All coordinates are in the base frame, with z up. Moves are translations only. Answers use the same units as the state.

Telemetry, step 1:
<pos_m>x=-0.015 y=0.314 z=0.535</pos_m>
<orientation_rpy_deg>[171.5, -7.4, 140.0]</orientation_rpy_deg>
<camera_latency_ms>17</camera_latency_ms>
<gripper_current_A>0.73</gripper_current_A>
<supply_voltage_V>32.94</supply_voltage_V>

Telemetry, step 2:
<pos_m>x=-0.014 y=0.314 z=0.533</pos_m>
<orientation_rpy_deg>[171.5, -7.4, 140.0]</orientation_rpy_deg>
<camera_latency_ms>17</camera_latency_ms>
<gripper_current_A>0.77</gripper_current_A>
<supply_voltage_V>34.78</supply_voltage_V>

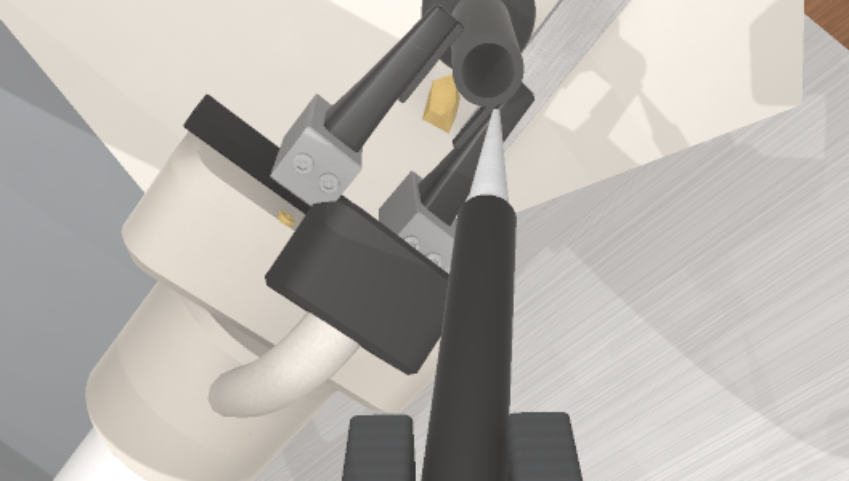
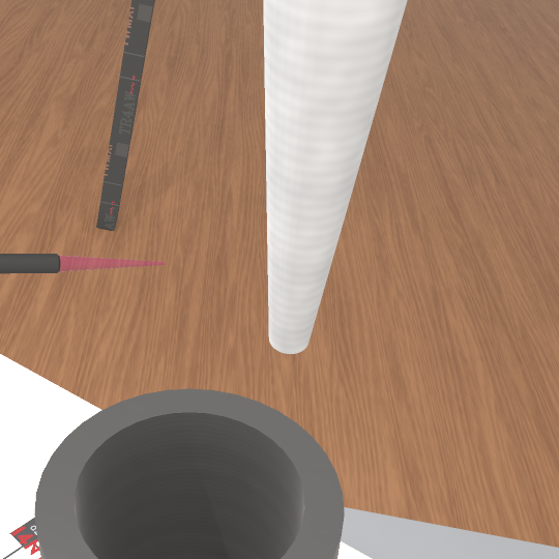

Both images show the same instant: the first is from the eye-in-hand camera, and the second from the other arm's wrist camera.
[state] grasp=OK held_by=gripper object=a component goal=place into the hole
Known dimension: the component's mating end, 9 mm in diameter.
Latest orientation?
[171.5, -7.4, 140.0]
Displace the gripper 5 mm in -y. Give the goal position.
x=-0.014 y=0.309 z=0.533
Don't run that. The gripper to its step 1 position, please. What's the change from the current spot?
x=-0.001 y=0.000 z=0.002
